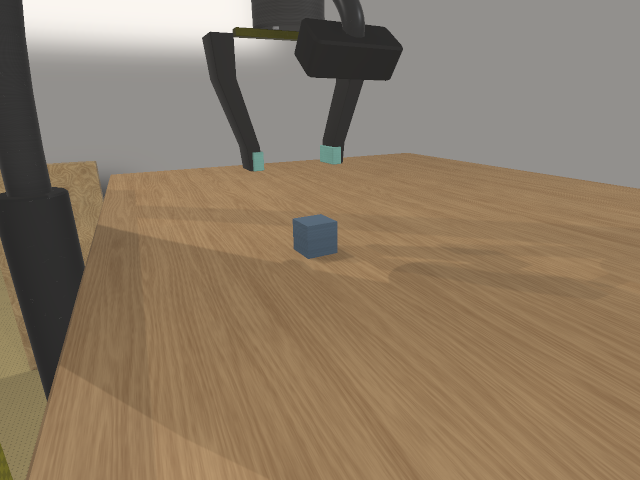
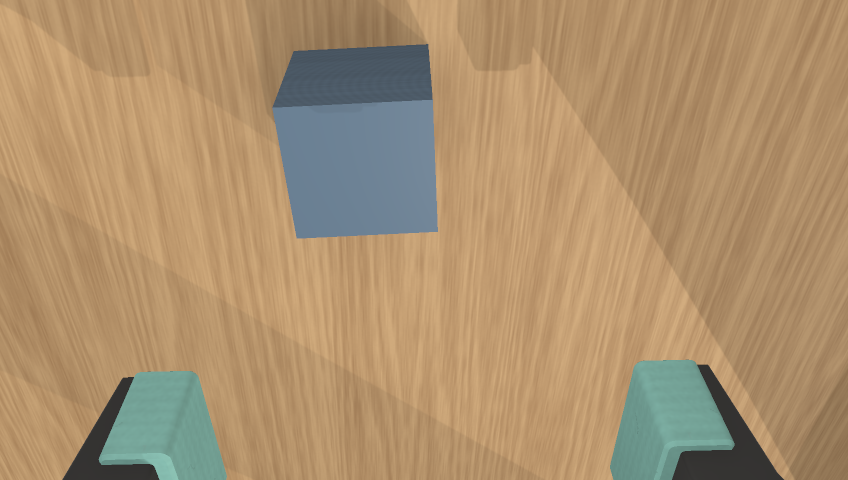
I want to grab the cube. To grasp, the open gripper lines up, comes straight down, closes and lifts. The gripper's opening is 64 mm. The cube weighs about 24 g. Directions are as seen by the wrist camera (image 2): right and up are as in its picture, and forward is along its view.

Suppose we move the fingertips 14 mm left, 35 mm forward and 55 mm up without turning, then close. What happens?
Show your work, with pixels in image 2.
Open fingertips: (197, 116) and (504, 110)
Their height above the table: 17 mm
Way in: clear.
The fingers overlap it by 13 mm from their tips.
Width at the pads: 30 mm
Once gripped, the pads press on it head-on.
Weight: about 24 g
Center of mass: (364, 139), 8 mm horizontally from the middle of where it's gripped
The pads can hold that.
Answer: It's held firmly, and lifts cleanly.
